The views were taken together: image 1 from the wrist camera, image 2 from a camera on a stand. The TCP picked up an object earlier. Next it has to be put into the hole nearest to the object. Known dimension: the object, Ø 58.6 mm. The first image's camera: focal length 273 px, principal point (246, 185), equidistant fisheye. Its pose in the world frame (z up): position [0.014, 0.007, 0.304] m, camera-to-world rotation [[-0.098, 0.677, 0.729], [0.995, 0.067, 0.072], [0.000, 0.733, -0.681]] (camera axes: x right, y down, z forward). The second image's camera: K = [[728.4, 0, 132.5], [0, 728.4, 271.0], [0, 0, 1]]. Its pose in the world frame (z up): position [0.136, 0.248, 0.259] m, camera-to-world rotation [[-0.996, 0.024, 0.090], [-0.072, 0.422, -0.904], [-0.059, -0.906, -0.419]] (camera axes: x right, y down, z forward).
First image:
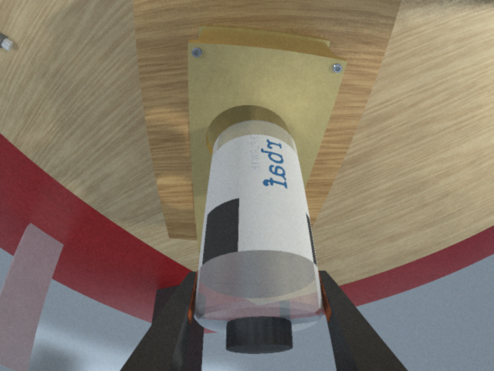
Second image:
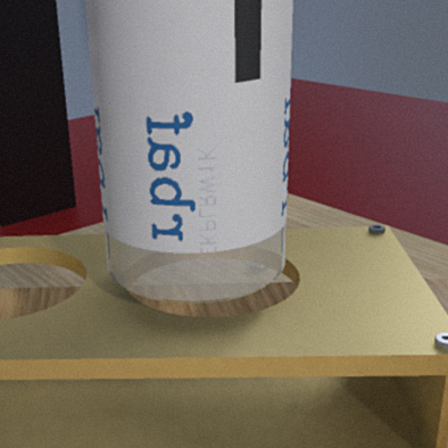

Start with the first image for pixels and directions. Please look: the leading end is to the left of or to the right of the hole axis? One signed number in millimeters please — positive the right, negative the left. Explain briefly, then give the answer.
Leading end at (254, 153), hole at (248, 141)
Gap along the axis ≈ 6.2 mm
Pushed straight in, it lands at (254, 147)
Its miss has a component of 6.3 px to the right
Scale that way ≈ 1.4 px/mm
Offset = 6.3 / 1.4 = 4.5 mm
So: 4.5
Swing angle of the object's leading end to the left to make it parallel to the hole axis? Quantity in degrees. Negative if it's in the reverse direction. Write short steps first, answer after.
Leading end at (254, 153)
50 mm back along its center line: (256, 209)
If it were straight, that would be at (256, 209)
The difference has a component of 0.0 px to the left
At about 1.73 px/mm, that's 0.0 / 1.73 = 0.0 mm
Its back end leans asin(0.0 / 50) = 0° that way
So: 0
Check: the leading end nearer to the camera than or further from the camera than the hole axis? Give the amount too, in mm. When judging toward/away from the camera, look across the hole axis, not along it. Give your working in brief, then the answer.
The first image: leading end at (254, 153), hole at (248, 141)
The second image: leading end at (195, 265), hole at (211, 275)
Let g be the gap along the axis, d the offset away from the first image's camera, and s the offset to the right in the first image
s ≈ 4.5 mm
In the first image it looks 8.5 mm out along the axis: 0.61 g + 0.79 d - 0.01 s = 8.5
In the second image it looks 3.4 mm out along the axis: 0.9 g - 0.06 d - 0.42 s = 3.4
Solving: g = 6.3 mm, d = 6.0 mm
So: 6.0 mm further
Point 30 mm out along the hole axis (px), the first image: (248, 170)
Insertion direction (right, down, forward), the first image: [0.00, -0.73, 0.68]
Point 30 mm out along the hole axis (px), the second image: (209, 192)
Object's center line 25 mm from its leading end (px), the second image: (193, 194)
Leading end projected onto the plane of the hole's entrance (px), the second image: (195, 282)
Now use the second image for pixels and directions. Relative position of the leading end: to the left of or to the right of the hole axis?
Left
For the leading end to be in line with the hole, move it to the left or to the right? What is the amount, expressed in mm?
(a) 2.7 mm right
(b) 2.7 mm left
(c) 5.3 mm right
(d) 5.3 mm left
c
